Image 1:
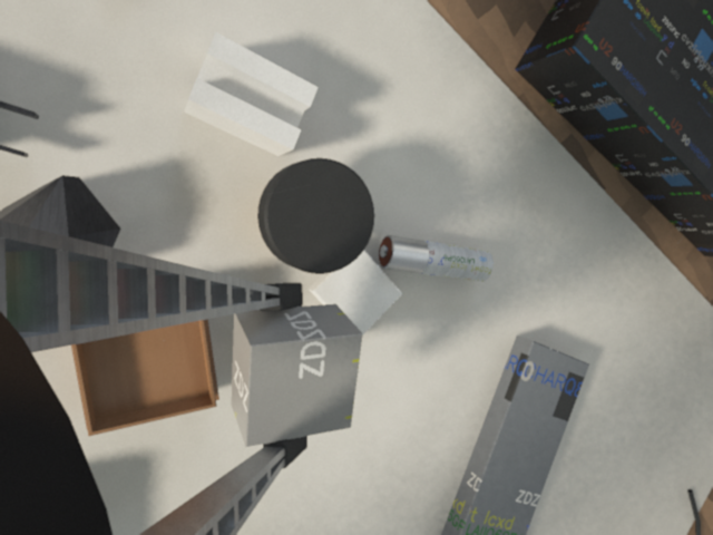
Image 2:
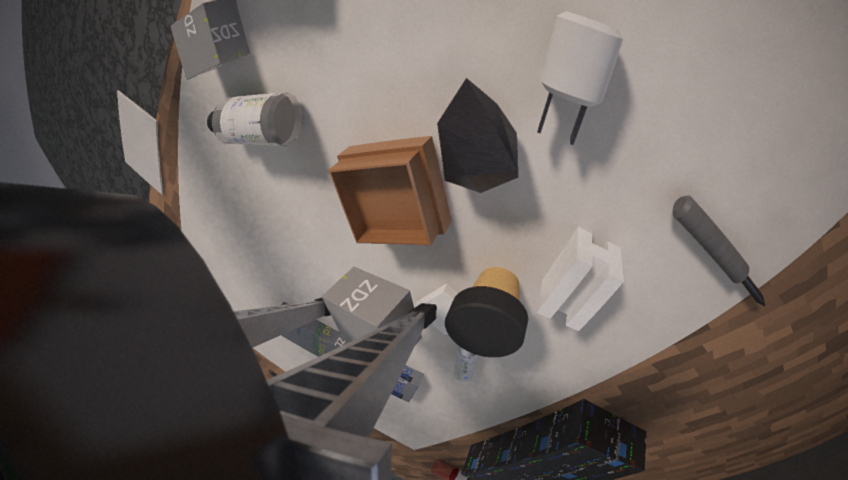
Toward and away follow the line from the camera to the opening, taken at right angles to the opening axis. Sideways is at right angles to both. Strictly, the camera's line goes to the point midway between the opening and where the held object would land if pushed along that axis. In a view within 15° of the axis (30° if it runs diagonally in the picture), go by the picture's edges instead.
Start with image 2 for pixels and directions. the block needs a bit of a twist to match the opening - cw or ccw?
ccw
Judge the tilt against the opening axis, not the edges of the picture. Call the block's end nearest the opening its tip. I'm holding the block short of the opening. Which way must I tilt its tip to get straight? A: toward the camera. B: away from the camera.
B
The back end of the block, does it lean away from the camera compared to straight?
Yes
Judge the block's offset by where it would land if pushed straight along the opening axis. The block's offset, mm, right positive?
28.7 mm
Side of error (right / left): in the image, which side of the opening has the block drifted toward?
Right
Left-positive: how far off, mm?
-28.7 mm
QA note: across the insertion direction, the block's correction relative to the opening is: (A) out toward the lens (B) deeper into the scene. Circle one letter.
A
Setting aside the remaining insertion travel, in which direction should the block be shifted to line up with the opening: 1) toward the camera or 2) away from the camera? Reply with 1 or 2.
1
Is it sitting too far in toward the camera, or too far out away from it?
Too far out away from it
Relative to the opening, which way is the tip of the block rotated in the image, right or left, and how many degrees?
Right, 10 degrees
